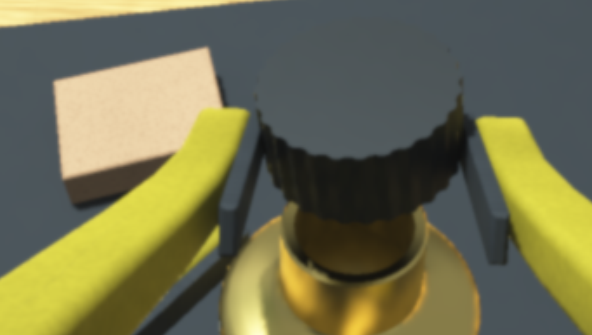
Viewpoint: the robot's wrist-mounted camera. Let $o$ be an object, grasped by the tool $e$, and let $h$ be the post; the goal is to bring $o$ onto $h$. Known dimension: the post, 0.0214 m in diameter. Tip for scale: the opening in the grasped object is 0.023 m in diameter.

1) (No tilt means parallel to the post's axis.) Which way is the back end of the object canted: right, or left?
It's canted left.
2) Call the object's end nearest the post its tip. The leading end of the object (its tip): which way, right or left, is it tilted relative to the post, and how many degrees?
Right, 7°
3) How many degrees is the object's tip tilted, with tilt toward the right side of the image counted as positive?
7°
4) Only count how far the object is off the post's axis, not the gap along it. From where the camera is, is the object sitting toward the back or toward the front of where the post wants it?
back
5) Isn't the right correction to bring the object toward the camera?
Yes
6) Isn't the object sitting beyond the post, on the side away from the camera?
Yes
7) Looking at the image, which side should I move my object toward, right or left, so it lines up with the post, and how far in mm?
Left, 0.8 mm
